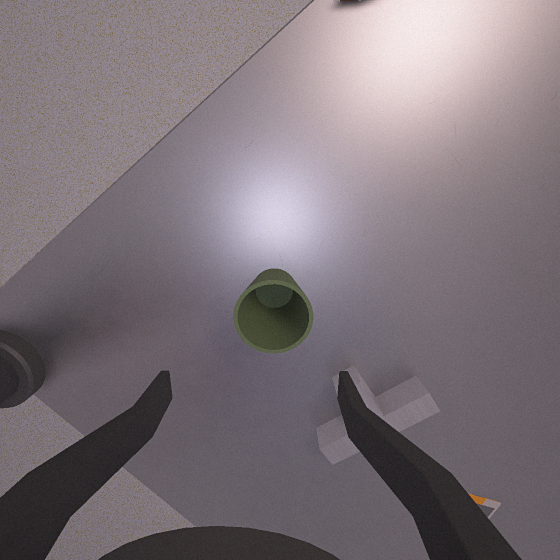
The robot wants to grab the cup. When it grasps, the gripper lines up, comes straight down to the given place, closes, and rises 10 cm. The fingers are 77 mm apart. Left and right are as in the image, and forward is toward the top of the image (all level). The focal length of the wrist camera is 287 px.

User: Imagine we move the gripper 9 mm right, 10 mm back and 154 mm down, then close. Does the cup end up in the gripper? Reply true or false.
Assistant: true
